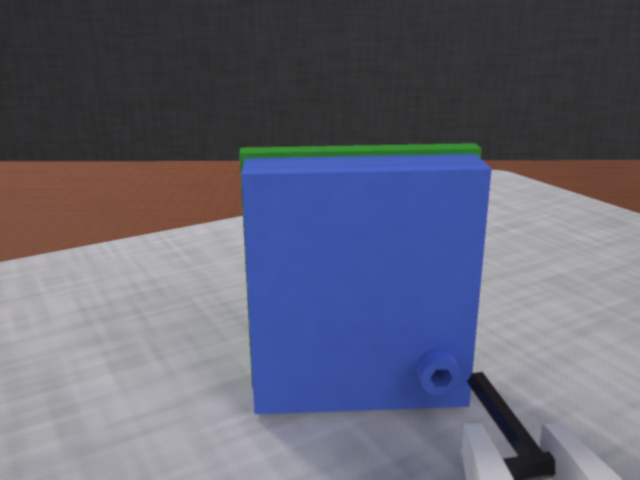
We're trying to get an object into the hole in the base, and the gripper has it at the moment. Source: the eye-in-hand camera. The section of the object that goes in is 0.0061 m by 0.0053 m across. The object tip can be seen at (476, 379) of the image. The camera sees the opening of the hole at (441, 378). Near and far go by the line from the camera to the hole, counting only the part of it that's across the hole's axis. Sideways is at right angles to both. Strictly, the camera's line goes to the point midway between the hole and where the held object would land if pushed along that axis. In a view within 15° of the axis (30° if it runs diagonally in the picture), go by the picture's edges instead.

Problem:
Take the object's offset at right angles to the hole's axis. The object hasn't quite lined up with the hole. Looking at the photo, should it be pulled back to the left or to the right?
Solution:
It should be pulled back to the left.
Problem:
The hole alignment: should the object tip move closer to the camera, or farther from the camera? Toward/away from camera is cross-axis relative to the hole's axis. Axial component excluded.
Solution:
closer
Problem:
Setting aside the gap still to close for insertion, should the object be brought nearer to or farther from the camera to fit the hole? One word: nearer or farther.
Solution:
nearer
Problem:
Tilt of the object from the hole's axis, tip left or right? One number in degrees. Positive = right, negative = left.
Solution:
-7.7
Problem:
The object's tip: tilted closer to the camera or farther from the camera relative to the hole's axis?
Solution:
closer
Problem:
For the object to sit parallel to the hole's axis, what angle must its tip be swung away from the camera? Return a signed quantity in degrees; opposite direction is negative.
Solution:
5.0
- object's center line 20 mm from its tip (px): (508, 424)
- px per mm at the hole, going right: 3.6
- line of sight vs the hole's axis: 36.1°
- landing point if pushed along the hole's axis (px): (475, 378)
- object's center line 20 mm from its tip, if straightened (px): (497, 424)
